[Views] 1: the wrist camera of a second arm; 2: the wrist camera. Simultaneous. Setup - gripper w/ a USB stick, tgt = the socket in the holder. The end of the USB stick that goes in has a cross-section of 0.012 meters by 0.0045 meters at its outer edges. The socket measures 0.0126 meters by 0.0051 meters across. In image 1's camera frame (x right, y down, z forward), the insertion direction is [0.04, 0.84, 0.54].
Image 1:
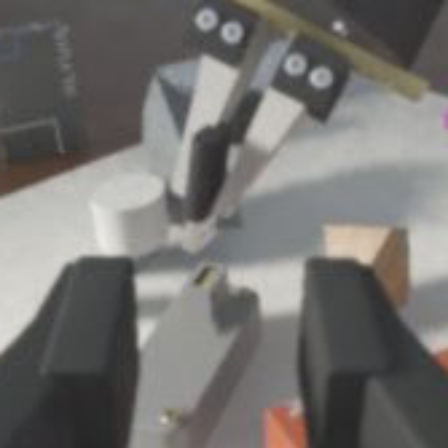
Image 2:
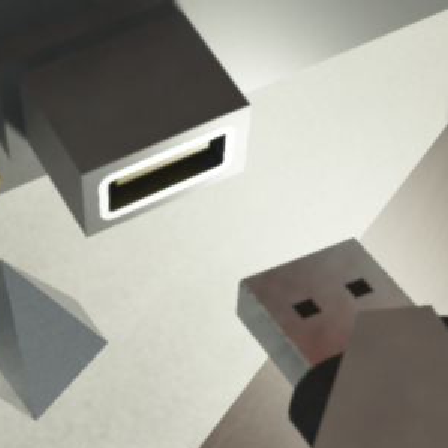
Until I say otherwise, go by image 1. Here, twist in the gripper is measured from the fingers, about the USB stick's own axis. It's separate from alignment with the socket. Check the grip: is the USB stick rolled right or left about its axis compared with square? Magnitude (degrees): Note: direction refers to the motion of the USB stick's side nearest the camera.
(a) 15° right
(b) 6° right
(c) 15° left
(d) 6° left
d
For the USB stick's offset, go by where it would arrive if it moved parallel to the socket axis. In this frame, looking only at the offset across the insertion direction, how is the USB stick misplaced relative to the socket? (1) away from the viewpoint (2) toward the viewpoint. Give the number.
2
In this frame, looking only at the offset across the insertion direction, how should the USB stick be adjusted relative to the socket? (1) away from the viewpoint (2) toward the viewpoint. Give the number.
1
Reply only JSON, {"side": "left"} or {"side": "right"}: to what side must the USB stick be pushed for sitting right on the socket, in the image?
{"side": "right"}
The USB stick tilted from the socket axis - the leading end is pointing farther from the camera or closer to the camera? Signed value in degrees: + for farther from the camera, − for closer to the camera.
5
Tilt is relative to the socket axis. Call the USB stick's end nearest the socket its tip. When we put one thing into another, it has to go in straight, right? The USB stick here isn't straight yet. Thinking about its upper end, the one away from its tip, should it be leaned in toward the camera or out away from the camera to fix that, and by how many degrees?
Out away from the camera, 5 degrees.
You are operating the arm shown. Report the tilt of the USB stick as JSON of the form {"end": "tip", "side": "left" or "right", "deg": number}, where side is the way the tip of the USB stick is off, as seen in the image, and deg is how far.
{"end": "tip", "side": "left", "deg": 10}
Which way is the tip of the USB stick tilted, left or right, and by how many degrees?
Left, 10 degrees
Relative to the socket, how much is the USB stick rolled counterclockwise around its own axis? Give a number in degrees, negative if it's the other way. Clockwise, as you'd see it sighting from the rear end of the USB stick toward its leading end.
-6
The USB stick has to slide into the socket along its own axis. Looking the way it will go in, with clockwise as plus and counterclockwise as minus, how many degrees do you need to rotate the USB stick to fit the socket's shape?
-6°
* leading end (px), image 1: (199, 242)
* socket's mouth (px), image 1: (204, 276)
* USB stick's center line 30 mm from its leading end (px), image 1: (208, 159)
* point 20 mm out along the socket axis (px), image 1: (199, 224)
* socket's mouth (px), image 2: (167, 172)
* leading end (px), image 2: (294, 274)
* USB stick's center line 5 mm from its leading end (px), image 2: (325, 311)
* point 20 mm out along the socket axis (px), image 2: (278, 338)
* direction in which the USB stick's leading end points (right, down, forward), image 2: [-0.49, -0.68, 0.55]
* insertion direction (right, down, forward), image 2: [-0.49, -0.78, 0.38]
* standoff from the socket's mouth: 16 mm
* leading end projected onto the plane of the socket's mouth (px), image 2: (207, 149)
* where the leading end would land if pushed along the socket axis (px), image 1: (203, 283)
